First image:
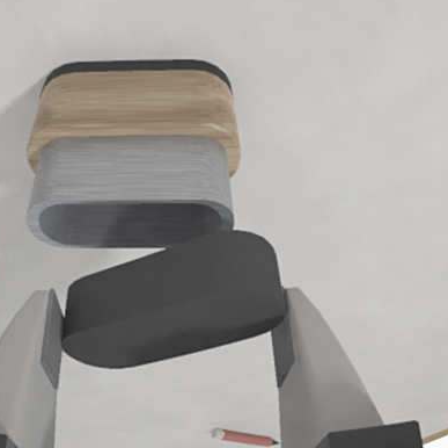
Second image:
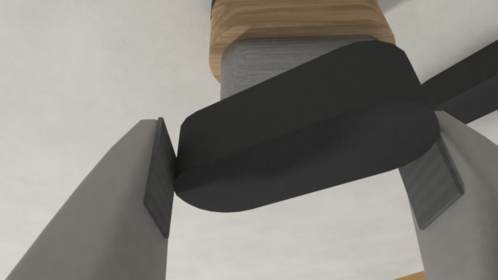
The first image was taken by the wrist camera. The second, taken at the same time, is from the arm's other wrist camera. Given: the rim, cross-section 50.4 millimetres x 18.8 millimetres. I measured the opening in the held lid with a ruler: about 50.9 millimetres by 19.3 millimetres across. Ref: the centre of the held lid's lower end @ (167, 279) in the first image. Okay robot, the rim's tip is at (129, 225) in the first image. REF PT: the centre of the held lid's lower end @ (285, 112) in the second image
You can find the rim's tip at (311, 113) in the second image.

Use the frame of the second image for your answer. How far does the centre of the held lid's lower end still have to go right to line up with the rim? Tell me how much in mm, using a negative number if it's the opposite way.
+6.4
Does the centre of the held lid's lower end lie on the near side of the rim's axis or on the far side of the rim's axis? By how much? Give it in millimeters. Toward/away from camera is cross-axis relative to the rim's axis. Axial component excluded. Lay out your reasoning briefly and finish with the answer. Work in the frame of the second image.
The second image: leading end at (285, 112), rim at (311, 113)
The first image: leading end at (167, 279), rim at (129, 225)
Let g be the gap along the axis, d the offset away from the second image's camera, and s the offset to the right in the second image
s ≈ -6.4 mm
In the second image it looks -1.3 mm out along the axis: 0.76 g + 0.65 d + 0.03 s = -1.3
In the first image it looks 12.7 mm out along the axis: 0.79 g - 0.58 d + 0.19 s = 12.7
Solving: g = 8.8 mm, d = -12.0 mm
Answer: near side, 12.0 mm
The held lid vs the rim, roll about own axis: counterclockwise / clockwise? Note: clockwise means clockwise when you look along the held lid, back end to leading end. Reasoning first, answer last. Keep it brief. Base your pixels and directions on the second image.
Across its leading end, its midline runs from (191, 149) to (409, 64)
Matched to the rim, that would run from (167, 116) to (402, 109)
So it's rolled about 30° counterclockwise
Answer: counterclockwise
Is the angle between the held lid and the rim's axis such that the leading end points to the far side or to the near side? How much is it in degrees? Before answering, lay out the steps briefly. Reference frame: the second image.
If it were straight, the held lid would be seen about 49° from end-on
It's seen about 49° from end-on
Its back end leans 49 - 49 = 0°
Answer: 0°
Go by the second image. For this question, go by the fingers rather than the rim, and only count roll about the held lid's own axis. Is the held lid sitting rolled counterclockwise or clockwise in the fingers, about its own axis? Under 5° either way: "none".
counterclockwise
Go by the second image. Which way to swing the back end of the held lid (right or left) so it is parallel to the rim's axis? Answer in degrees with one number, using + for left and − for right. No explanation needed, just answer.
0
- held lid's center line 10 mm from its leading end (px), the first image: (167, 315)
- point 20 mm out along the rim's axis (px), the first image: (125, 298)
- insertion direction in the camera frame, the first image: [0.02, -0.72, 0.69]
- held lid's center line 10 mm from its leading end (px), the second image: (290, 148)
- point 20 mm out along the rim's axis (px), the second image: (324, 176)
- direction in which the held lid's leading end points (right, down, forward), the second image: [-0.03, -0.80, 0.60]
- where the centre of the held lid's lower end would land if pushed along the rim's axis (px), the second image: (281, 86)
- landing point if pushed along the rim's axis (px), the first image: (166, 250)
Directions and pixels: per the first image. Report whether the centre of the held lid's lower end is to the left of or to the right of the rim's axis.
right
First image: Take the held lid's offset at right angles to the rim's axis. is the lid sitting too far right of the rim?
yes
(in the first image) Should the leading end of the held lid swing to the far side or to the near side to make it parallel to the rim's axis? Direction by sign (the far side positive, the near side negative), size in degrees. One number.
0
